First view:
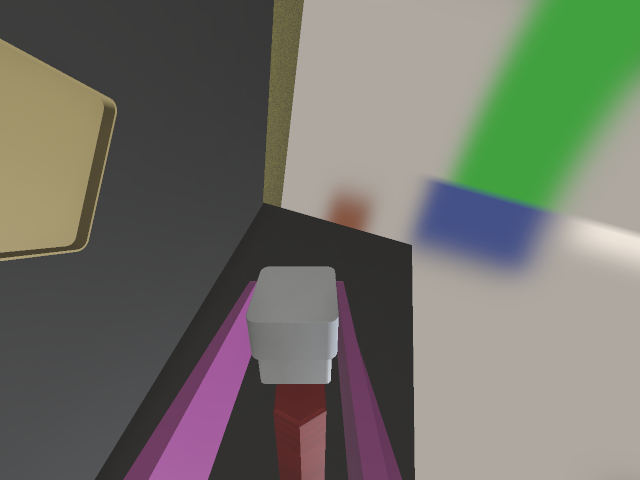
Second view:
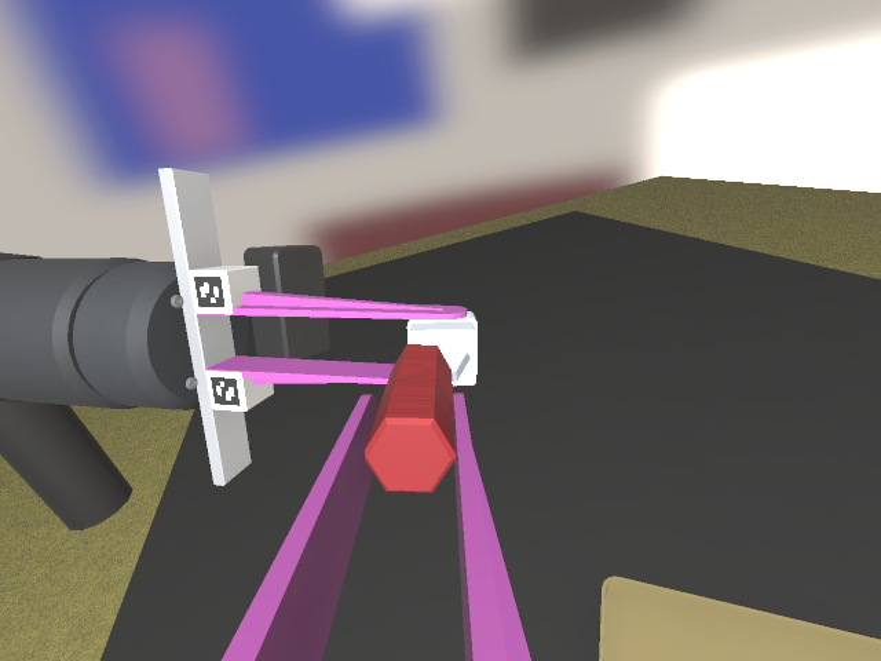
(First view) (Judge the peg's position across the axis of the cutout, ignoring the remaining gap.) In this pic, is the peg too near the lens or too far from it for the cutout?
Too near
